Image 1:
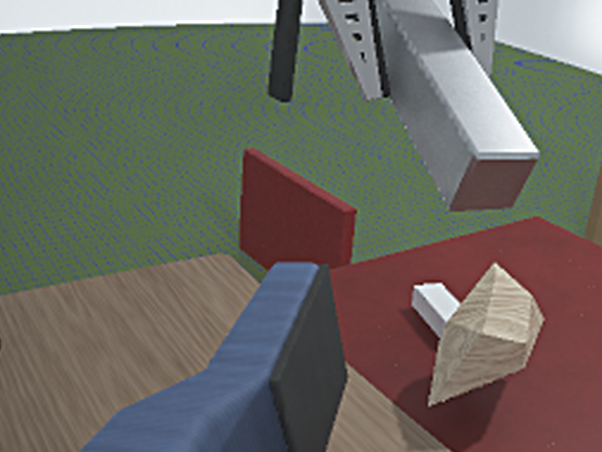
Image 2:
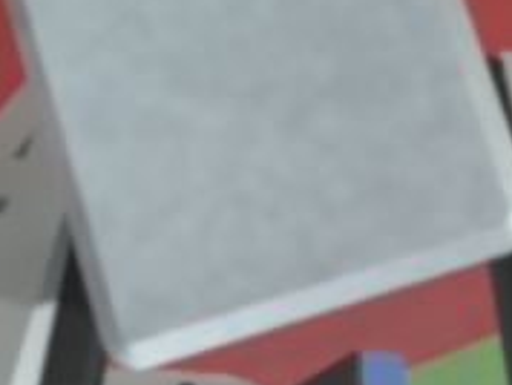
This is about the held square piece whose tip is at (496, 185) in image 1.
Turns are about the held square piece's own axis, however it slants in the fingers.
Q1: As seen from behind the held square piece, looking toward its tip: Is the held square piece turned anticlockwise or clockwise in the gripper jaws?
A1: anticlockwise
